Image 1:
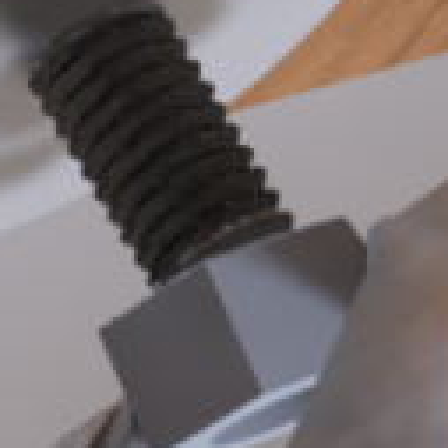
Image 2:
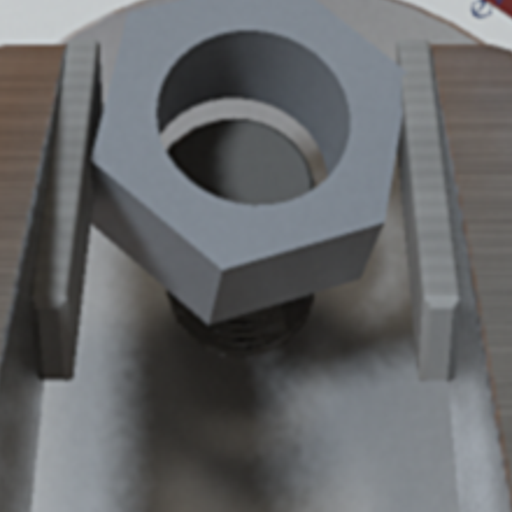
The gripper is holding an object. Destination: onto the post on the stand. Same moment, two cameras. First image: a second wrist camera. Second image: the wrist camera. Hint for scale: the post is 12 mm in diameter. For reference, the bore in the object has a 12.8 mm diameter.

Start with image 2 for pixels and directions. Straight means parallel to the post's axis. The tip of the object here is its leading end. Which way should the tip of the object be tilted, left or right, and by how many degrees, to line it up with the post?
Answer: Right, 7 degrees
